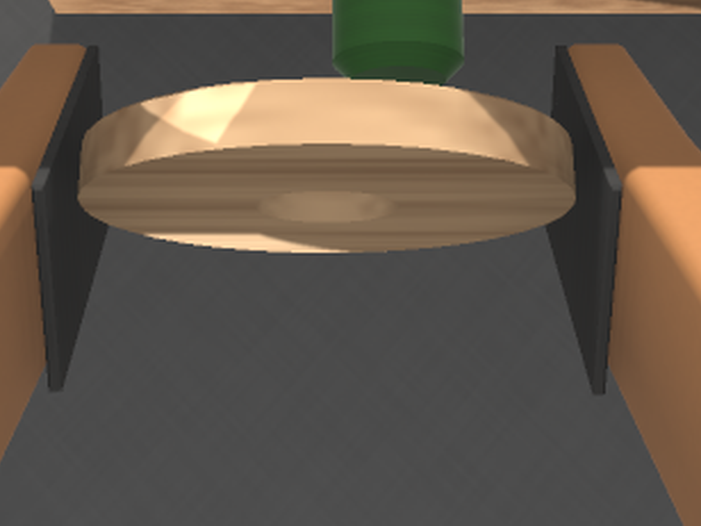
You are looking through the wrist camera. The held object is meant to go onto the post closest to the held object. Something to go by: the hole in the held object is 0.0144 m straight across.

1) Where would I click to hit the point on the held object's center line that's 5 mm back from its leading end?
(326, 200)
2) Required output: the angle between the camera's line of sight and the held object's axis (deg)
75
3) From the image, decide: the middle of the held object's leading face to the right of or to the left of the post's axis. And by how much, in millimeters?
7.5 mm left
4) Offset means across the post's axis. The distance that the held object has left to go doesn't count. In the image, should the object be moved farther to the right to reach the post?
Yes
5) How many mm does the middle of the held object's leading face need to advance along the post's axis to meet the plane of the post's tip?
7.7 mm
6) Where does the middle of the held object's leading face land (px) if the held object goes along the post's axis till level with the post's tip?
(326, 78)
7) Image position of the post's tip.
(398, 80)
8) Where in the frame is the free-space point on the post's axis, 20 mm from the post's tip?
(403, 277)
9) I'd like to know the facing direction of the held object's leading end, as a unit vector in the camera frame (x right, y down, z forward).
[0.00, -0.91, 0.42]
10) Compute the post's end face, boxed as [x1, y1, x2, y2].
[351, 66, 446, 94]
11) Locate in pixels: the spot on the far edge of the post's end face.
(397, 94)
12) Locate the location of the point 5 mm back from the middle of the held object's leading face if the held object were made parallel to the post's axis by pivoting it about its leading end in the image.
(326, 200)
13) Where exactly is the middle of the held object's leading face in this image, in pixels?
(326, 151)
